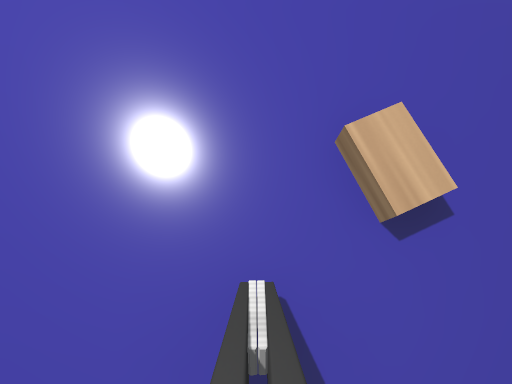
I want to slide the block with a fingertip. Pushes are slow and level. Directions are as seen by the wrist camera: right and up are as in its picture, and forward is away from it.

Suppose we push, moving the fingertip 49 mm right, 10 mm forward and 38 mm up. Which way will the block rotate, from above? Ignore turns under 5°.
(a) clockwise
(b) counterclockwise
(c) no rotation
b

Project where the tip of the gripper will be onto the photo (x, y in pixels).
[395, 173]
